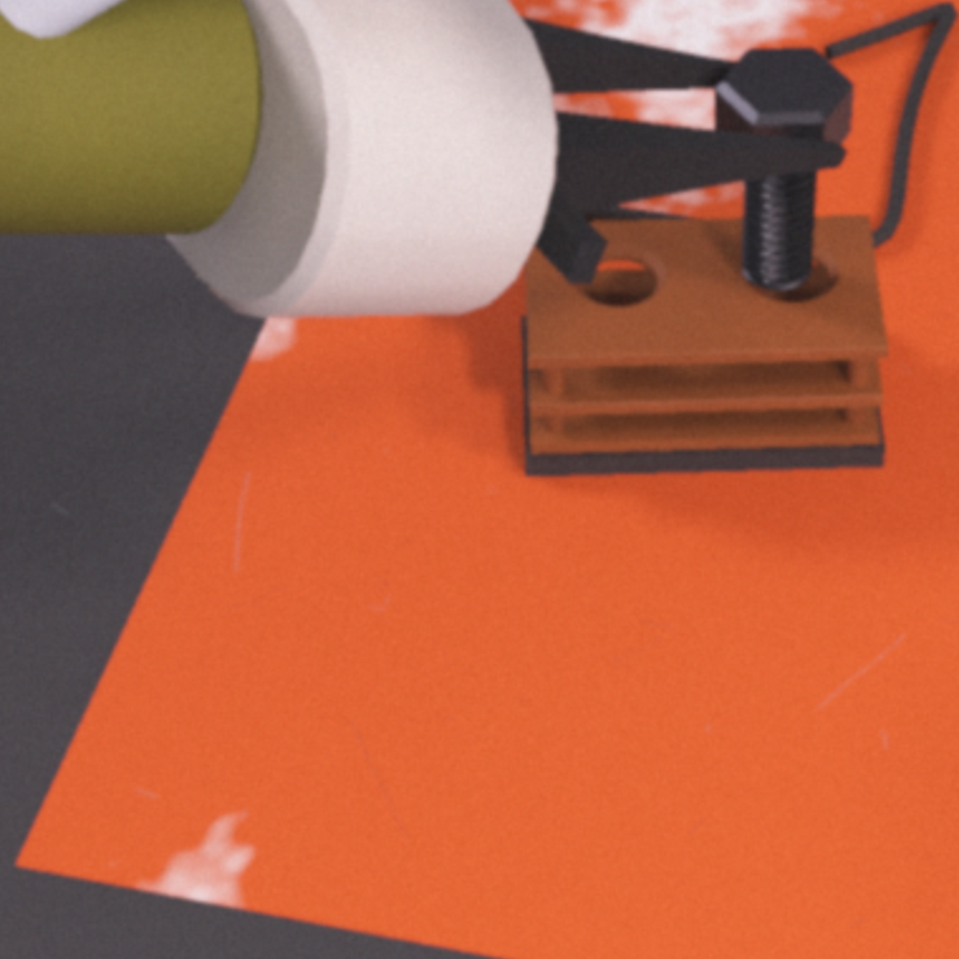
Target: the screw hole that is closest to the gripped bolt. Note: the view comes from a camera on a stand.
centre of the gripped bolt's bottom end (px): (776, 269)
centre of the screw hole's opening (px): (791, 270)
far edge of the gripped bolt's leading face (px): (778, 247)
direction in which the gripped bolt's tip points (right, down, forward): [0.02, 0.62, 0.79]
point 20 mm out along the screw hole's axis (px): (796, 198)
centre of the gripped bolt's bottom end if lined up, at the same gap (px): (792, 262)
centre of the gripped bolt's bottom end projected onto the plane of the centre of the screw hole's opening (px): (776, 277)
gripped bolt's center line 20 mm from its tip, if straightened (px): (781, 196)
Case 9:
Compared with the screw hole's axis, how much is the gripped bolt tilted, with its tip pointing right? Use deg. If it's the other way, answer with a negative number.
1
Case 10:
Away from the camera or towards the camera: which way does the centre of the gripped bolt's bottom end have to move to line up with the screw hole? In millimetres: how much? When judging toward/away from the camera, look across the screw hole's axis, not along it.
2.4 mm away
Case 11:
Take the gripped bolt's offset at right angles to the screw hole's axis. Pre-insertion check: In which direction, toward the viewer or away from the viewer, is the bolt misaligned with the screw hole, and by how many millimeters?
Toward the viewer, 2.4 mm
